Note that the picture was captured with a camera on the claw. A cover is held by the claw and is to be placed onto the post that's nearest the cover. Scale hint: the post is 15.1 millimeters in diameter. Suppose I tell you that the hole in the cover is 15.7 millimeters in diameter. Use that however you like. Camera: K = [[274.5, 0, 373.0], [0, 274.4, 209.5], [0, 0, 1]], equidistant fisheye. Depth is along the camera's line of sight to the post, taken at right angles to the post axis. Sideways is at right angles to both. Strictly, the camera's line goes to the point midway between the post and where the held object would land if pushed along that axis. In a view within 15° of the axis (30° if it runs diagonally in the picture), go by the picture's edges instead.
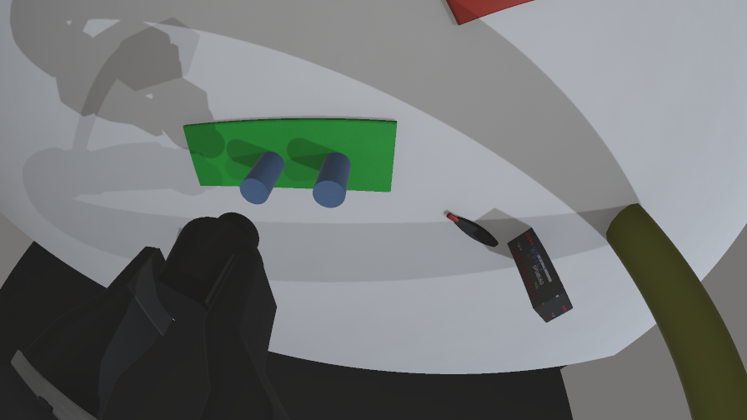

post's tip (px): (253, 191)
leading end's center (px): (236, 234)
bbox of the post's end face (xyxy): [239, 178, 268, 204]
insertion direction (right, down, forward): [0.02, -0.62, 0.78]
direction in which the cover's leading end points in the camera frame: [-0.08, -0.41, 0.91]
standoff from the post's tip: 27.1 mm
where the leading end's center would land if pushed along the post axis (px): (257, 196)
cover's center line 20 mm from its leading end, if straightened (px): (217, 272)
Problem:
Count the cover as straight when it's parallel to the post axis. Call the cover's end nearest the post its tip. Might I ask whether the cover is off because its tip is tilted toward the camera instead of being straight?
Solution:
No
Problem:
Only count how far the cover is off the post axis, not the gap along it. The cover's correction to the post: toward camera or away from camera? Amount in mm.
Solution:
Toward camera, 1.1 mm.
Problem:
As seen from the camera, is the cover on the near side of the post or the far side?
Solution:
far
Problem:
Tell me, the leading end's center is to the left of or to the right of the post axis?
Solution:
right
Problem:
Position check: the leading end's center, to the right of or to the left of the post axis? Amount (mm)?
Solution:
2.7 mm right
